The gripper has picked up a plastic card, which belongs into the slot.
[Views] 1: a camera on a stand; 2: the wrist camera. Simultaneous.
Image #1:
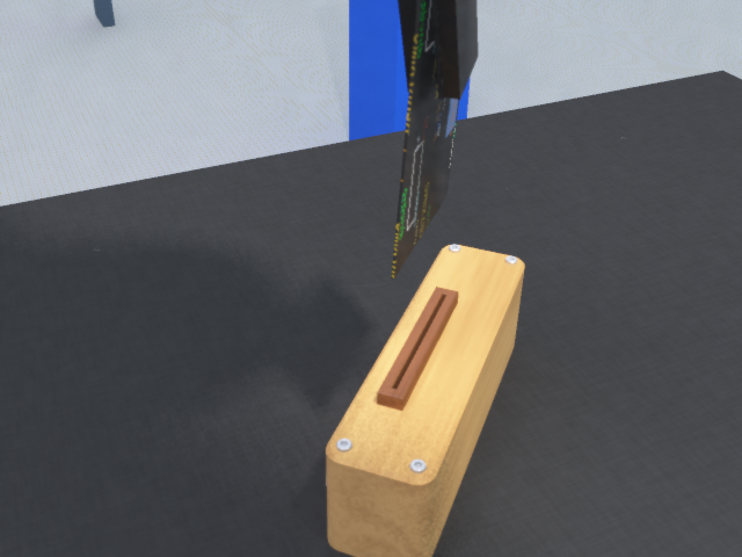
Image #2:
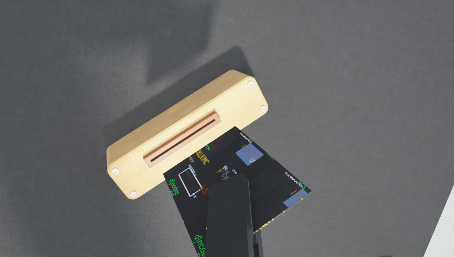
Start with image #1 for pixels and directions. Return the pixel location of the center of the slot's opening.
(421, 337)
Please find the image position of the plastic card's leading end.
(421, 234)
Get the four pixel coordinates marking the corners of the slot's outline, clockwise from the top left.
(442, 294), (445, 295), (397, 386), (392, 385)
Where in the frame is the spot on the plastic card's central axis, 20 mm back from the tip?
(427, 179)
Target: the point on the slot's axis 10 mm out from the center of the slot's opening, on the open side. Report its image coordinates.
(422, 313)
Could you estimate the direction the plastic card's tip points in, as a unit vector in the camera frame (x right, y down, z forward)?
[-0.06, 0.81, 0.58]
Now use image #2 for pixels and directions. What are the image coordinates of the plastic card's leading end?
(199, 149)
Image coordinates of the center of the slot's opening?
(183, 140)
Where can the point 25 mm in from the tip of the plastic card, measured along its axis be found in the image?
(212, 166)
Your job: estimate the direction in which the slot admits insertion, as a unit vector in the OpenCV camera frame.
[-0.33, -0.28, 0.90]
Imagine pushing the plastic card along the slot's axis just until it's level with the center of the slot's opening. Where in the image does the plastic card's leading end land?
(186, 132)
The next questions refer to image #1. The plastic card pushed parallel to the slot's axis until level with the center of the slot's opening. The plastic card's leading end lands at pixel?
(416, 326)
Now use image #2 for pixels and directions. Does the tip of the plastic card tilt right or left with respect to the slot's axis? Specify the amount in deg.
2° left
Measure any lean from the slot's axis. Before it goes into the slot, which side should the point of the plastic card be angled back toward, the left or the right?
It should be angled back toward the right.
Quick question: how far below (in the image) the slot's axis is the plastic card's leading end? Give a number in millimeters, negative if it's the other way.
-5.4
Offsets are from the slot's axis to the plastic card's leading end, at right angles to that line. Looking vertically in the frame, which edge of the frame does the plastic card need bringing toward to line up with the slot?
The bottom edge
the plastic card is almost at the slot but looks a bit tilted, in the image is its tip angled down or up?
its tip is angled up.
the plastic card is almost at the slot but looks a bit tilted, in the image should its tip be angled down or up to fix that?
its tip should be angled down.
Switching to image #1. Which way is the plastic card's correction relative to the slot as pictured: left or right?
Right
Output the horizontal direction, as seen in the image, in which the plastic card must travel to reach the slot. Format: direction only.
right
